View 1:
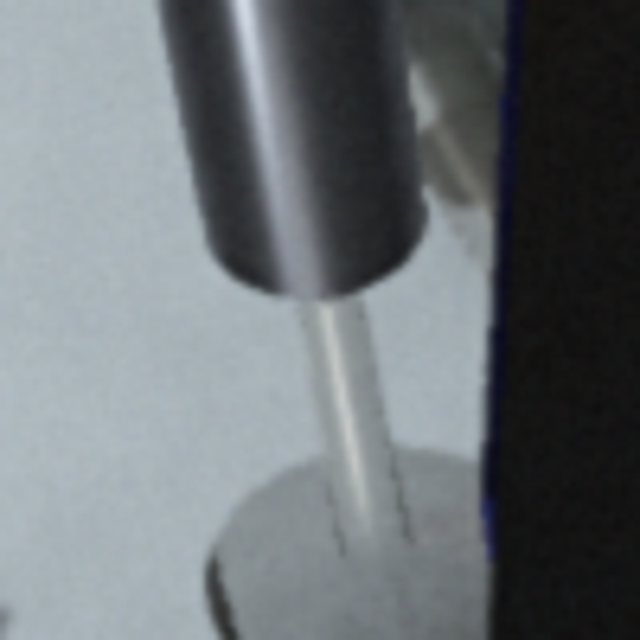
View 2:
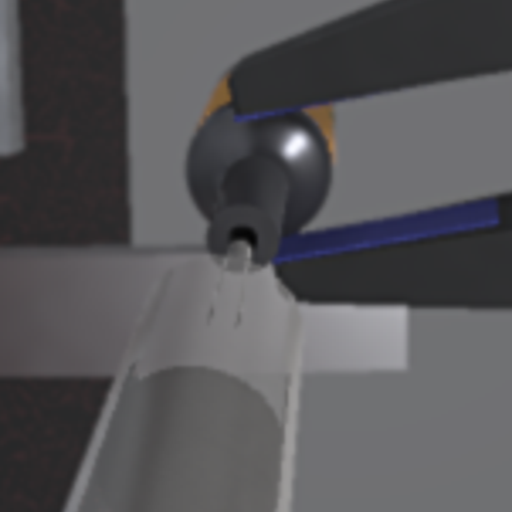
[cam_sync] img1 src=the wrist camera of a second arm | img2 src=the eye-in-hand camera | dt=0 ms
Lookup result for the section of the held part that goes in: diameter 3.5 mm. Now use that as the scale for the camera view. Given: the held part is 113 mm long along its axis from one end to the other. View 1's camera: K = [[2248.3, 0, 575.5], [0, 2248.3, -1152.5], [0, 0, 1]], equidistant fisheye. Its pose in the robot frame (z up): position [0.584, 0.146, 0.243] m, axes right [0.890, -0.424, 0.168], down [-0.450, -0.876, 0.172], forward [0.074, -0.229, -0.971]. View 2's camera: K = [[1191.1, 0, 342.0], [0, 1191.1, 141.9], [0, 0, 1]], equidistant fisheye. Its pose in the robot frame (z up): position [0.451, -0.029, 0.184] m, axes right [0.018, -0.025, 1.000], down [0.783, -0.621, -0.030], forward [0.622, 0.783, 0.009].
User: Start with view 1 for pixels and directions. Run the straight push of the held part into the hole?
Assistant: Yes. It's lined up and straight, so guide it straight in.
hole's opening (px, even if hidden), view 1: (315, 220)
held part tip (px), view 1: (325, 279)
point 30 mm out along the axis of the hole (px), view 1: (387, 598)
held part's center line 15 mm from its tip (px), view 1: (362, 477)
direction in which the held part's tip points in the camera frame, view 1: [-0.05, -0.98, -0.20]
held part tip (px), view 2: (239, 250)
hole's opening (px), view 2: (242, 239)
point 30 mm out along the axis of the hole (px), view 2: (218, 341)
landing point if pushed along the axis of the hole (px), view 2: (242, 239)
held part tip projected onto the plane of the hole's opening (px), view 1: (315, 220)
